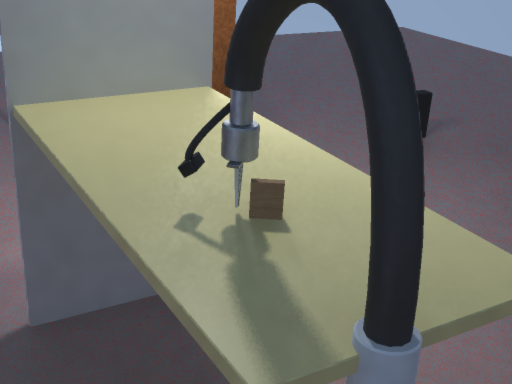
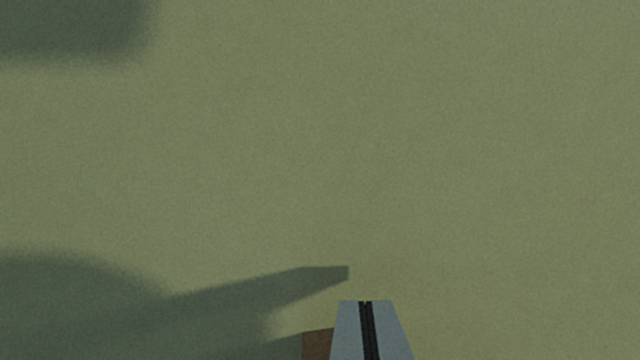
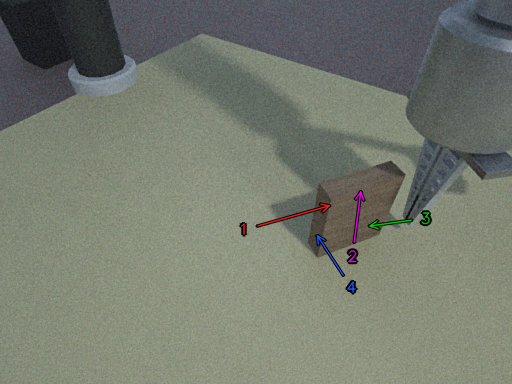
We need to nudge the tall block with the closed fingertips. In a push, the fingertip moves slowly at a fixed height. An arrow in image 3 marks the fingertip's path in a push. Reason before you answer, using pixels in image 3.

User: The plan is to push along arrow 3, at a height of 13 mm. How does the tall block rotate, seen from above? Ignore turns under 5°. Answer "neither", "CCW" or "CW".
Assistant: Center of mass: (352, 211)
Path: (411, 220) to (370, 225)
The line of the push goes through the center of mass.
That leaves almost no lever to turn it.
Answer: neither
